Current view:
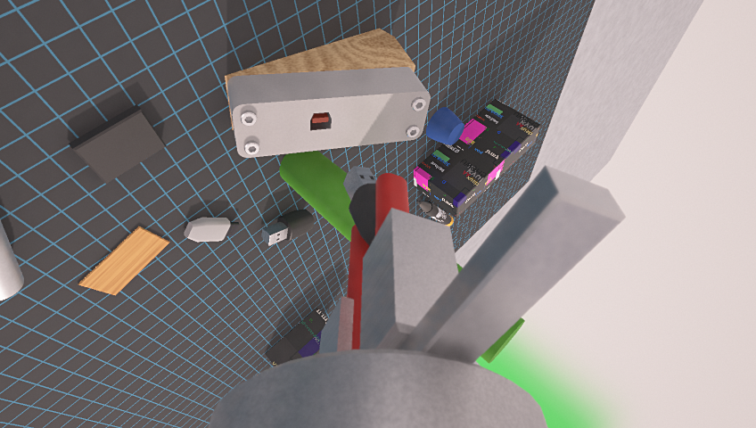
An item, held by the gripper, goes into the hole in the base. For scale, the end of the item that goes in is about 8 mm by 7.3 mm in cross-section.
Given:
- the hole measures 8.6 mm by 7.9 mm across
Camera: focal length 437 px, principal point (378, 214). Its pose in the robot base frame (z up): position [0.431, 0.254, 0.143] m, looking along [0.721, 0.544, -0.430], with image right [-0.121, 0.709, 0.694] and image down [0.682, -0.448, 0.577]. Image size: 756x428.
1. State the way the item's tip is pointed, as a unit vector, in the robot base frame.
[0.06, 0.41, -0.91]
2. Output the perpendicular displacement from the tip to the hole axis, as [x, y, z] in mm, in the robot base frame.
[6.7, -2.1, -1.0]
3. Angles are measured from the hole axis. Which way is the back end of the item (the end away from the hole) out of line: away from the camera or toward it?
Toward it
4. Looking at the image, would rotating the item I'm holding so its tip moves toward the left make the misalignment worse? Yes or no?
Yes
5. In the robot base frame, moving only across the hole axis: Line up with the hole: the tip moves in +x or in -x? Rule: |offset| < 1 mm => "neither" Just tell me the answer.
+x
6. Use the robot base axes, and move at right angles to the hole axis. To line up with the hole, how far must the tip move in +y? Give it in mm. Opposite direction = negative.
-2.1
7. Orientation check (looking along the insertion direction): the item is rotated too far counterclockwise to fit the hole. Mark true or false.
False
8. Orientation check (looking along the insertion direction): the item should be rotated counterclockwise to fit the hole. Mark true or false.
True
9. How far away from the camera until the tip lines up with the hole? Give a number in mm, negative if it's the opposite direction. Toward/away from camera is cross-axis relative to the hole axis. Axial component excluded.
5.4
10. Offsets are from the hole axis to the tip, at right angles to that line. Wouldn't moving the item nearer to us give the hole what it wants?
No
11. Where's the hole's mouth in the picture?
(320, 121)
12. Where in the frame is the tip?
(357, 175)
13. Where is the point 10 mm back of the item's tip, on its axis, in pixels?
(367, 195)
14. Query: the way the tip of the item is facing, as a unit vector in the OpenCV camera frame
[-0.35, -0.67, 0.66]
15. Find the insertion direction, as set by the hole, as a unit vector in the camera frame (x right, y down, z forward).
[-0.31, -0.72, 0.62]
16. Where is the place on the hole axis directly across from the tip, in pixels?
(348, 191)
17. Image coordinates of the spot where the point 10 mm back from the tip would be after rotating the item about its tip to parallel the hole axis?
(366, 196)
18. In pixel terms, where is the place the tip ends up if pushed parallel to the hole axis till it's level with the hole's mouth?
(327, 106)
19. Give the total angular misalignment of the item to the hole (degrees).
4
